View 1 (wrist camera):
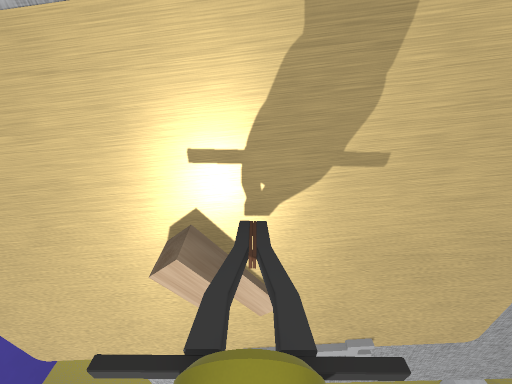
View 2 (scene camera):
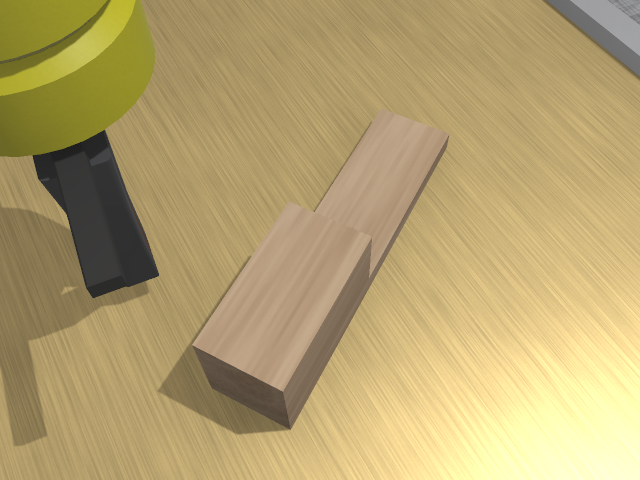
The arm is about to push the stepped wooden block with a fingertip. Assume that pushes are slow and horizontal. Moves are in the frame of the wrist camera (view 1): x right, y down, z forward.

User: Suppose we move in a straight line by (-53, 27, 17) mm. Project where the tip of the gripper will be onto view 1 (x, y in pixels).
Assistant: (193, 254)

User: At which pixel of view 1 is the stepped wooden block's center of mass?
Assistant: (212, 274)

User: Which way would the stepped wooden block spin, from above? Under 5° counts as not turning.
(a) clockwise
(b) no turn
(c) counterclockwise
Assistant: c
